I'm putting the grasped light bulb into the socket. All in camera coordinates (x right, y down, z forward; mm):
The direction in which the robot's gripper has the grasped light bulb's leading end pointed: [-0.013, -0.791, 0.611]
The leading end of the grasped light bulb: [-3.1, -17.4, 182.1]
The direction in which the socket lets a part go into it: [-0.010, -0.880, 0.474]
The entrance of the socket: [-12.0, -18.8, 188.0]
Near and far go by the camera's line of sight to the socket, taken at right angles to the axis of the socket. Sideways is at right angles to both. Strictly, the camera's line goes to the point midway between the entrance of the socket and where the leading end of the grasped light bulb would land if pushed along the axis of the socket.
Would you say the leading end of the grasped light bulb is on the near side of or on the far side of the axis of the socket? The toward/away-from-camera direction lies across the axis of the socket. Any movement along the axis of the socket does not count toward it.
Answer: Near side
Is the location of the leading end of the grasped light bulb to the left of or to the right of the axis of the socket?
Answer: Right
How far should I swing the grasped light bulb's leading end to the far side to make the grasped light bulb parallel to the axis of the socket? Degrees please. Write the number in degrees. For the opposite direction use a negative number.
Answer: -9
